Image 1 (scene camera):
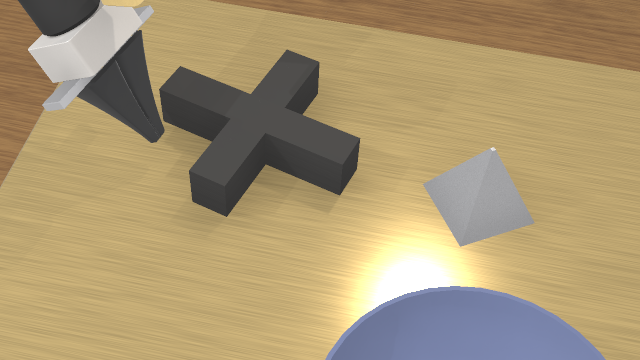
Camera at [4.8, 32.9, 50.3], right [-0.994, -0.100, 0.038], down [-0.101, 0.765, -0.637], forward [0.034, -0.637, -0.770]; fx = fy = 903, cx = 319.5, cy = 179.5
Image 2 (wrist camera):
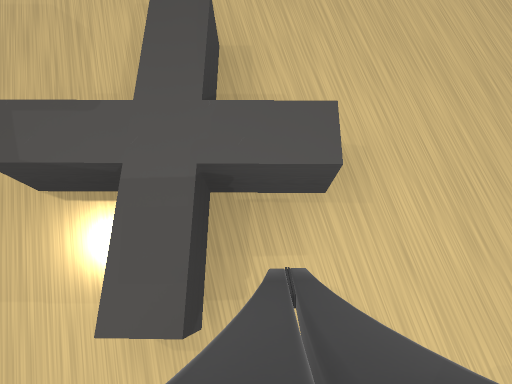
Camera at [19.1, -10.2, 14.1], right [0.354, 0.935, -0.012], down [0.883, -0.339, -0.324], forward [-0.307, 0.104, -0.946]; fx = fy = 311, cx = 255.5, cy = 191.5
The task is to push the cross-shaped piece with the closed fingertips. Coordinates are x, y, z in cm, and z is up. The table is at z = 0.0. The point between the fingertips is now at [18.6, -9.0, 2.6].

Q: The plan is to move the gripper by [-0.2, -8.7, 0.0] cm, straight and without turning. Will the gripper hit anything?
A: Yes.

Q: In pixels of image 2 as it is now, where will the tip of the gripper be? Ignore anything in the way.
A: [44, 361]

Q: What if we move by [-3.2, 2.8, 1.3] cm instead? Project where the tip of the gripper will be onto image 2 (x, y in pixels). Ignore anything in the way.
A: [326, 156]

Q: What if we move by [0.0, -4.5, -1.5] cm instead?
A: [178, 317]
